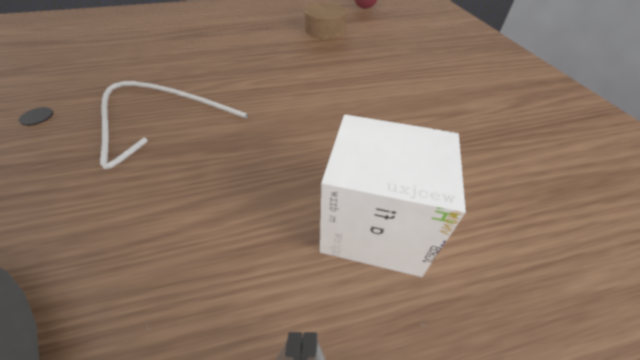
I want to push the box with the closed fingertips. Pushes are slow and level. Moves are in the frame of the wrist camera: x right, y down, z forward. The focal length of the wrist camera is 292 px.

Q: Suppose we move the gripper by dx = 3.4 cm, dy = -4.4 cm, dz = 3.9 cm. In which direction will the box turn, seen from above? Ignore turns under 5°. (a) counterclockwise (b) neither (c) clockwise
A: b

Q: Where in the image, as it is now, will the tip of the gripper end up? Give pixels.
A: [367, 230]

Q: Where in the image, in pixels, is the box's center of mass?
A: [384, 197]

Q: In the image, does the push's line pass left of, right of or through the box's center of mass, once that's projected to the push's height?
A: Through it

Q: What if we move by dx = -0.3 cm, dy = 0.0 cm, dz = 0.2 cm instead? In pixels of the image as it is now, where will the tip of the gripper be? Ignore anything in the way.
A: [295, 343]
